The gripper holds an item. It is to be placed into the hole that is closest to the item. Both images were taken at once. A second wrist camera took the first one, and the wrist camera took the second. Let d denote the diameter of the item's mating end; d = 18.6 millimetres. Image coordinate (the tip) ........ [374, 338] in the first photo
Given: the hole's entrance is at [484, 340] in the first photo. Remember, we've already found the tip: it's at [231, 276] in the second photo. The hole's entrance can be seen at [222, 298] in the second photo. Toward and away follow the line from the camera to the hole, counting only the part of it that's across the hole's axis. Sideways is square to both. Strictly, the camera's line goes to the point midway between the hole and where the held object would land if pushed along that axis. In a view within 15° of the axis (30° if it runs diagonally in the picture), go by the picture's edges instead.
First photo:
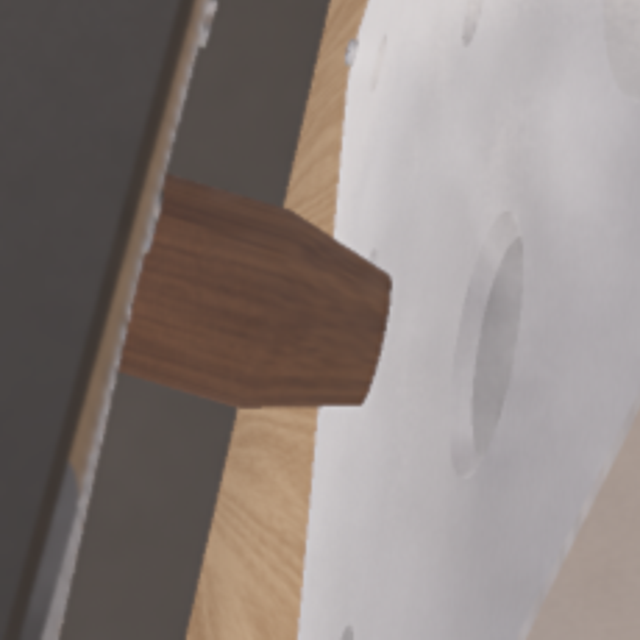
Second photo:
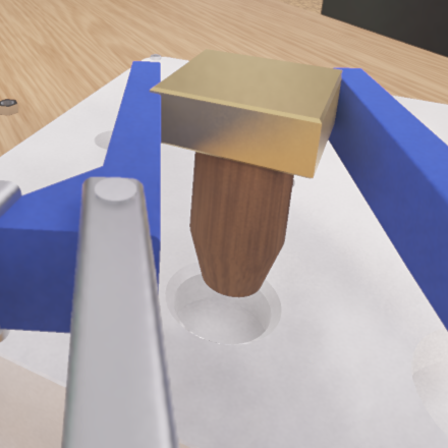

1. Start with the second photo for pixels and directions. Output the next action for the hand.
Move the item 1.4 mm left and 7.0 mm to the far side. Then push it straight in.
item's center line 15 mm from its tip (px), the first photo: [228, 295]
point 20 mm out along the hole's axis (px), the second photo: [229, 224]
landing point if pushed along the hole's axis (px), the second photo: [226, 323]
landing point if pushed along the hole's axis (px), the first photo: [495, 372]
